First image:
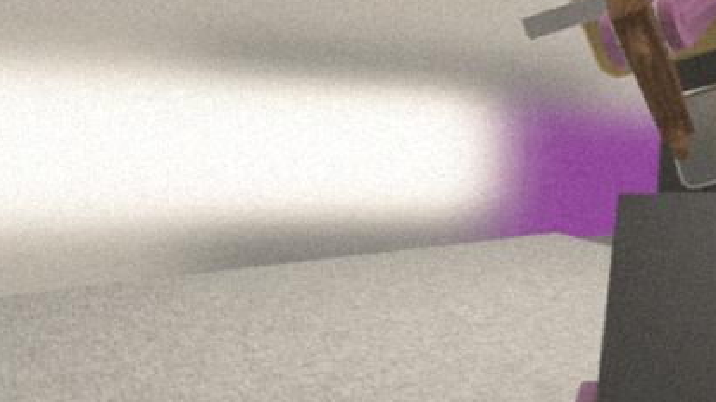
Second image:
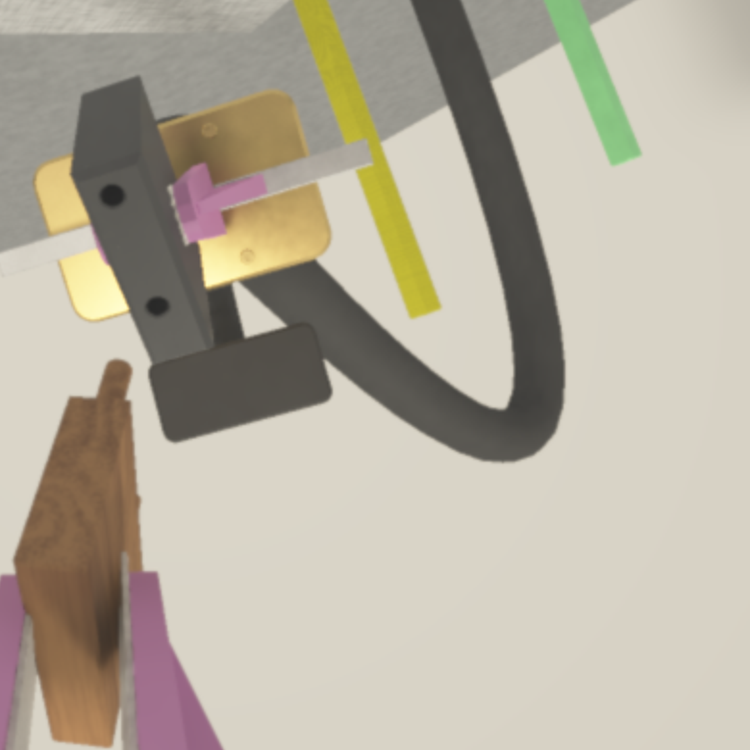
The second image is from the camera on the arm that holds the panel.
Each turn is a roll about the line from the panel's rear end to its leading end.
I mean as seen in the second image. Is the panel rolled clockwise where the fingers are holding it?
No
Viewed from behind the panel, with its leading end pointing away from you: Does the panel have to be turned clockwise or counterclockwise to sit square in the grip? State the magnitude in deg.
Clockwise, 5 degrees
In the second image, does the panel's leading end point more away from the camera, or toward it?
Away
